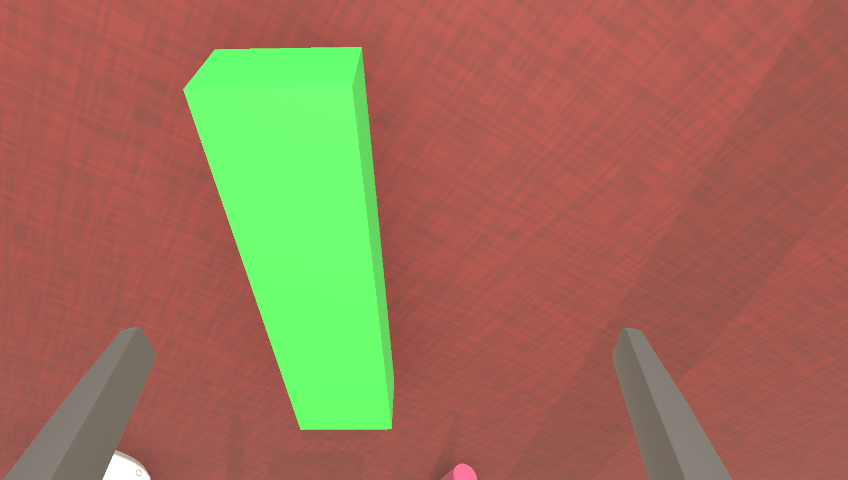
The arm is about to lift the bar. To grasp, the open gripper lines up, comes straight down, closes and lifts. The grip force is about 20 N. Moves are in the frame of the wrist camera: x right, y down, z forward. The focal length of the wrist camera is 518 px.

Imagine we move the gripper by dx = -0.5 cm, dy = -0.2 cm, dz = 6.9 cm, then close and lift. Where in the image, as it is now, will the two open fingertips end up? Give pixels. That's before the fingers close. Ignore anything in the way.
[236, 297] and [532, 297]

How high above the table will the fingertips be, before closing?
1.7 cm

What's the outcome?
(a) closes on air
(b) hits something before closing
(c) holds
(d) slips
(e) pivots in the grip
c

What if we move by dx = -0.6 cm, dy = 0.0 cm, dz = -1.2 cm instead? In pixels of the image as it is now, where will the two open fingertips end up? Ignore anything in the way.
[85, 352] and [608, 352]

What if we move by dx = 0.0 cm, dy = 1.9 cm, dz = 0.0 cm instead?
[148, 424] and [617, 425]

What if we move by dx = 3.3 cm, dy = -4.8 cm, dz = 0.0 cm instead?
[293, 129] and [762, 129]
